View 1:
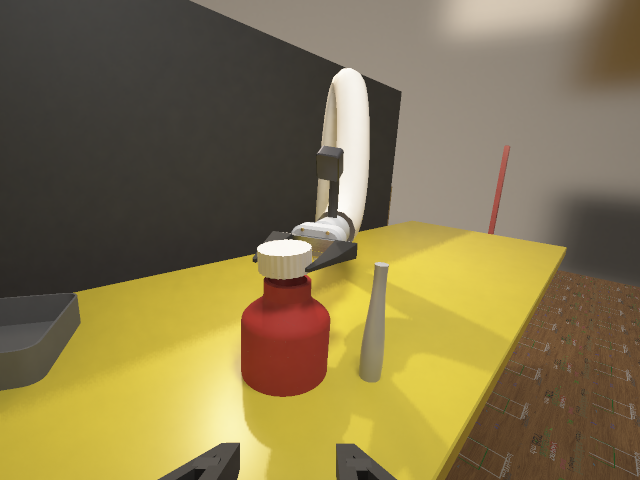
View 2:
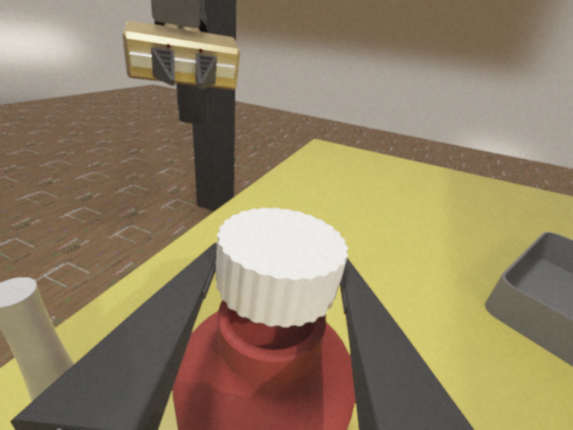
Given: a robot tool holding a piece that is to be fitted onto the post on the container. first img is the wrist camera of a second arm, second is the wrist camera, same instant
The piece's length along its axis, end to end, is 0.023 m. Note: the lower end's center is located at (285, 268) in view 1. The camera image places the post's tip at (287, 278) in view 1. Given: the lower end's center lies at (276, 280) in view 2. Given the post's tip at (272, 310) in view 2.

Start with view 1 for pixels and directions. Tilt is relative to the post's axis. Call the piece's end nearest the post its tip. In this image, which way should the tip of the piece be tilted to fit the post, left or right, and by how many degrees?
Left, 4 degrees

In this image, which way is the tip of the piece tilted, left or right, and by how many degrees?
Right, 4 degrees

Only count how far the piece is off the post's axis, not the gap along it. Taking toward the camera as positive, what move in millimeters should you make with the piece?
-5.7 mm

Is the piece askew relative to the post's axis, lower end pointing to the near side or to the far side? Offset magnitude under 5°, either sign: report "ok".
ok
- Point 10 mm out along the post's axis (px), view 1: (288, 270)
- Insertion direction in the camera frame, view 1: [-0.06, 0.97, 0.24]
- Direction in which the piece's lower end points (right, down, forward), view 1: [0.01, 0.96, 0.28]
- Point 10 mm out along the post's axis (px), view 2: (274, 295)
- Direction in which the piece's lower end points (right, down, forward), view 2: [-0.14, 0.88, 0.45]
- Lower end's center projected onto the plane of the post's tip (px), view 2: (274, 300)
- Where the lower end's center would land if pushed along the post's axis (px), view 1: (285, 280)

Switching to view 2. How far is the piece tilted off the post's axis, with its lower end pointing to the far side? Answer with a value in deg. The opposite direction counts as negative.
-4

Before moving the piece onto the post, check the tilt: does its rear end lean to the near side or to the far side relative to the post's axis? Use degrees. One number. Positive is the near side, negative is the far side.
-4

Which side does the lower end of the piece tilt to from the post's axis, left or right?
Left

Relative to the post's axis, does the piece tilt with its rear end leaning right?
Yes
